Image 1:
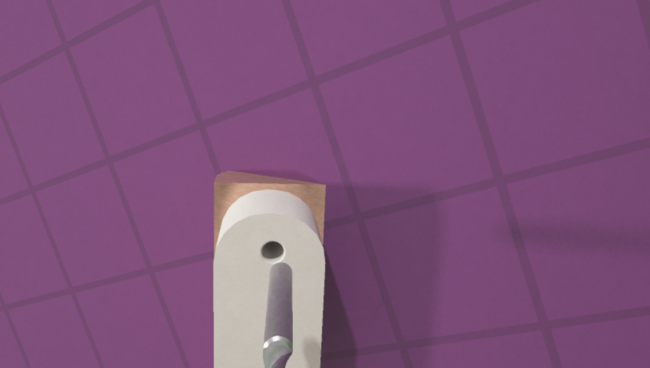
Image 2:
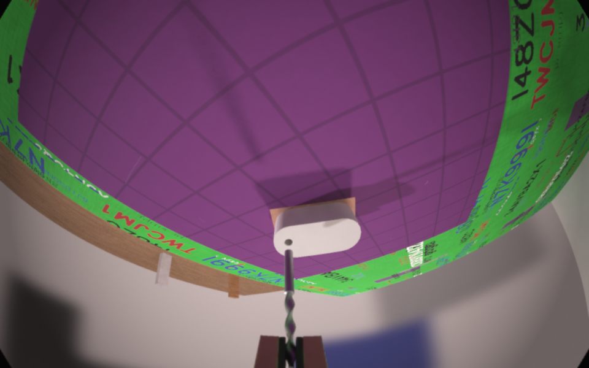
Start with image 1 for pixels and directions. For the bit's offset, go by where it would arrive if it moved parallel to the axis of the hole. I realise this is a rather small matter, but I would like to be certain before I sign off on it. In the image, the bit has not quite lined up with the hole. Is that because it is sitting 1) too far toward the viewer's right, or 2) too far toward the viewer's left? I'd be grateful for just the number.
1
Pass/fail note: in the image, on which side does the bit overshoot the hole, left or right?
Right
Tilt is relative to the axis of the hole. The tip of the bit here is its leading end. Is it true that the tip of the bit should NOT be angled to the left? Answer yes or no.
no
